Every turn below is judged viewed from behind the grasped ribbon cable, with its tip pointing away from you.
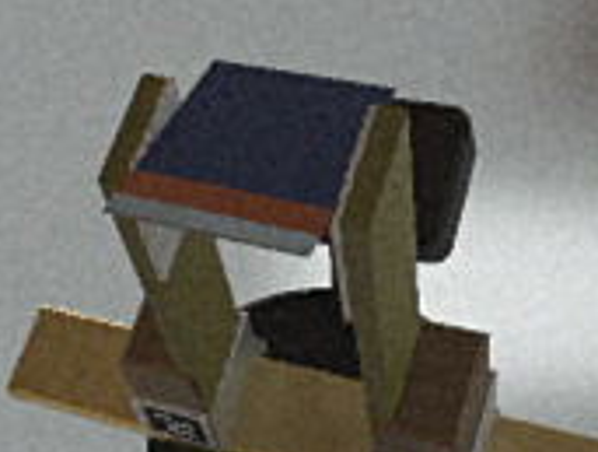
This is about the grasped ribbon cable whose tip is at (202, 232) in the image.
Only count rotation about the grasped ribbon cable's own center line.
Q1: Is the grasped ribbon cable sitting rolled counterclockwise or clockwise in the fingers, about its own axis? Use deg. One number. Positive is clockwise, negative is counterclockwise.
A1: -2
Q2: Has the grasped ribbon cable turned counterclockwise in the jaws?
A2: Yes
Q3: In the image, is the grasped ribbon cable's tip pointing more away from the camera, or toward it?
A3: Toward
